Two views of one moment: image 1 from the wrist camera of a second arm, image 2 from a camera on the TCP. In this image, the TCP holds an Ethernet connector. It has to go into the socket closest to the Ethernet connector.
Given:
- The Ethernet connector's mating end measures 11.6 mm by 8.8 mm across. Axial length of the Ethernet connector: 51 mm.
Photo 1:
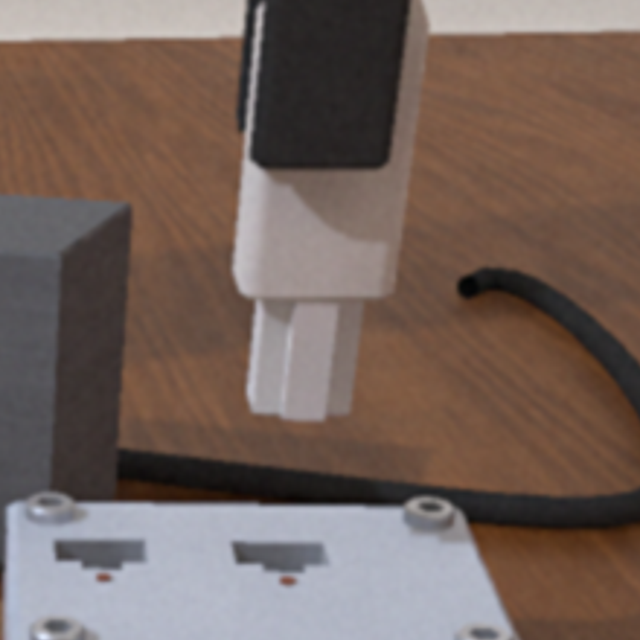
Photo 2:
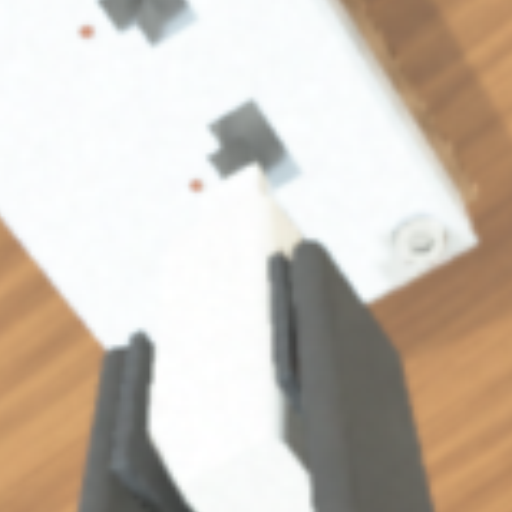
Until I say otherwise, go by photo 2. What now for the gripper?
It's lined up and straight, so push it straight in.
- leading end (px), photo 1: [297, 404]
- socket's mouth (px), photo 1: [279, 553]
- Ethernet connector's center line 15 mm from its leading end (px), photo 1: [311, 285]
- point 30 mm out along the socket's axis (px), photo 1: [306, 325]
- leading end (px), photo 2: [258, 220]
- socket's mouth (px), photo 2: [255, 150]
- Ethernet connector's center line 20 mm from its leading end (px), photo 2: [262, 310]
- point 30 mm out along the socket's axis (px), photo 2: [260, 262]
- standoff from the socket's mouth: 20.0 mm
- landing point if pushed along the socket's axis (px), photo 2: [255, 150]
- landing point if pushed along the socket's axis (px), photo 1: [280, 553]
